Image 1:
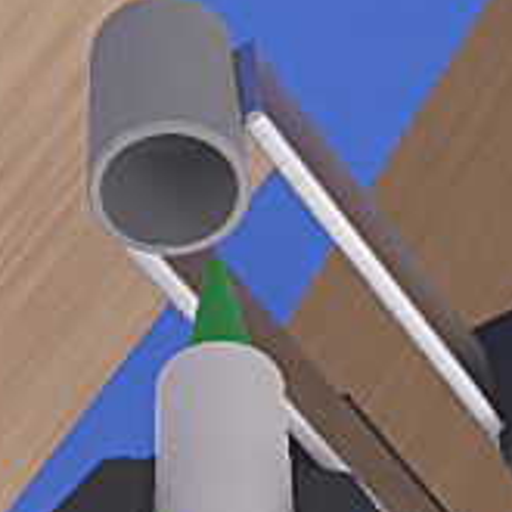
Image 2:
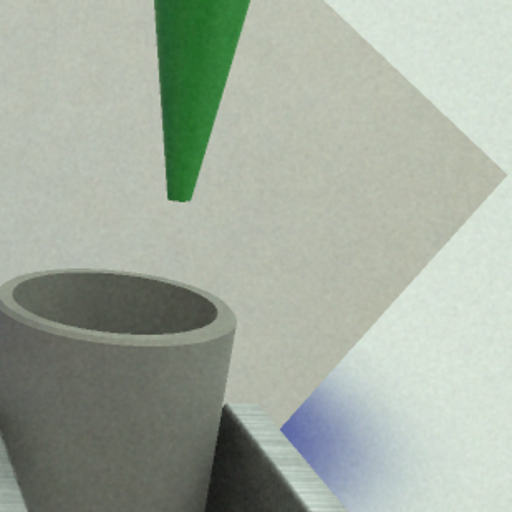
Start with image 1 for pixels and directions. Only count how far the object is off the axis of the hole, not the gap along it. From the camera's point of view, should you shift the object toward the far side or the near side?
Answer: The near side

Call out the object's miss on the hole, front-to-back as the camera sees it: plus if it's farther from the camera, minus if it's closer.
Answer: +3.4 mm

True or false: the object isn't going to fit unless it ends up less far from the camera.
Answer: True

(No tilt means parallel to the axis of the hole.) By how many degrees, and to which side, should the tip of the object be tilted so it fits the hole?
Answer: 1.9° to the left

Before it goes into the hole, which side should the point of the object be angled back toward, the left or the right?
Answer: It should be angled back toward the left.

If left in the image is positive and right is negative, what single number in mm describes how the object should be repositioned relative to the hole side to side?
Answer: +4.9 mm

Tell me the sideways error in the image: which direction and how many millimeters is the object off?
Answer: Right, 4.9 mm
